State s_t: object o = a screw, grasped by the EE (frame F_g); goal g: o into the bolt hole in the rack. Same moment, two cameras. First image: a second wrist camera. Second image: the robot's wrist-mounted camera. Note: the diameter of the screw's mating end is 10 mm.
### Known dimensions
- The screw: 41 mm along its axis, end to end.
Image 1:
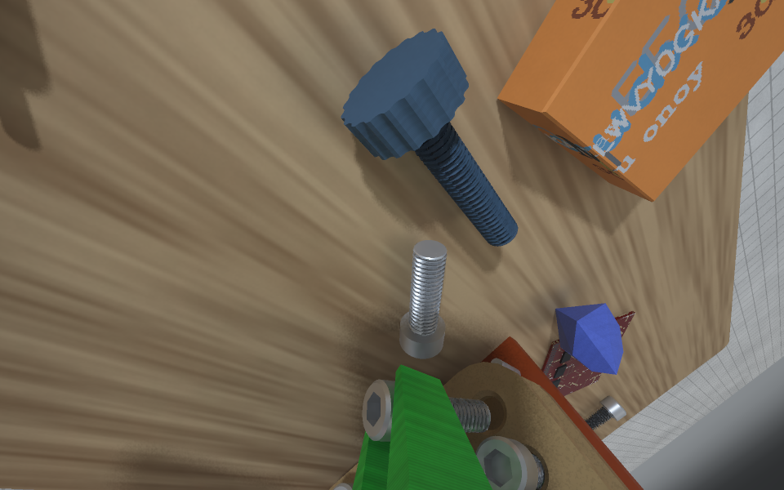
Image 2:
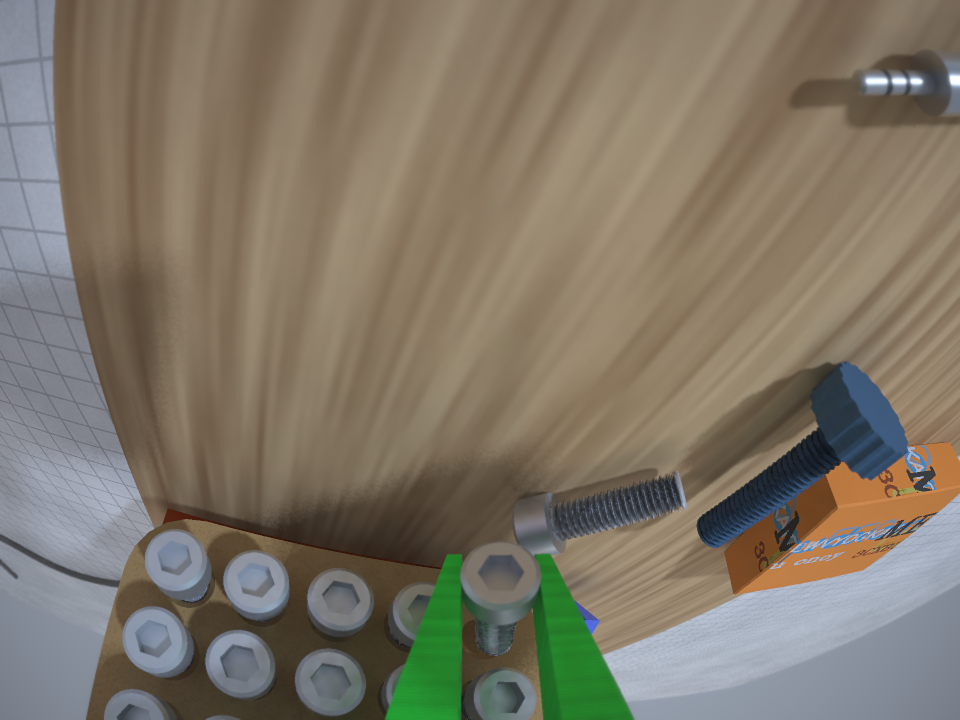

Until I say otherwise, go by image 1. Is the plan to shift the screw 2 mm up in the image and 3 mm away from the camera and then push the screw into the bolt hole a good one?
No. Swing the screw's tail end 9 deg up in the image and 16 deg toward the camera, pivoting on its tip. Then make that move, and push it straight in.
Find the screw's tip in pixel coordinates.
[480, 416]
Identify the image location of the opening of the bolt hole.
[487, 411]
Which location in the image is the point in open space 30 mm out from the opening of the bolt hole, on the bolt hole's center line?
[440, 396]
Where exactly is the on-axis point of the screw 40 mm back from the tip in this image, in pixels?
[375, 408]
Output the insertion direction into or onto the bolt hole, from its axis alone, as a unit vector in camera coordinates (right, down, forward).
[0.64, 0.46, 0.61]
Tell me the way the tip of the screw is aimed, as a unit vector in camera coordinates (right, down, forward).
[0.85, 0.28, 0.45]
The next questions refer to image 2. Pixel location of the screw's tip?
[494, 639]
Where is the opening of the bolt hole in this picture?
[482, 634]
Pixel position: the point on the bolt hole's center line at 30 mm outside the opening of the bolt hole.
[524, 606]
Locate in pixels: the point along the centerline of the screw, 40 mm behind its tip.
[500, 573]
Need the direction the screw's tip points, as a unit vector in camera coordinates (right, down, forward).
[-0.01, 0.77, 0.64]
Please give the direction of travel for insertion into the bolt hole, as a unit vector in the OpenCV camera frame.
[-0.31, 0.66, 0.69]
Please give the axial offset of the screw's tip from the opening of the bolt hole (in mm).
9 mm
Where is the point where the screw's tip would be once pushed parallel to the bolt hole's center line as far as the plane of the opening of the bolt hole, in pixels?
[483, 645]
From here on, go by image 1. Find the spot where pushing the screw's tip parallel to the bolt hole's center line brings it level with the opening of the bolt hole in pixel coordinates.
[492, 419]
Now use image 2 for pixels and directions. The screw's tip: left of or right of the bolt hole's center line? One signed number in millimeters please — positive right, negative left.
0
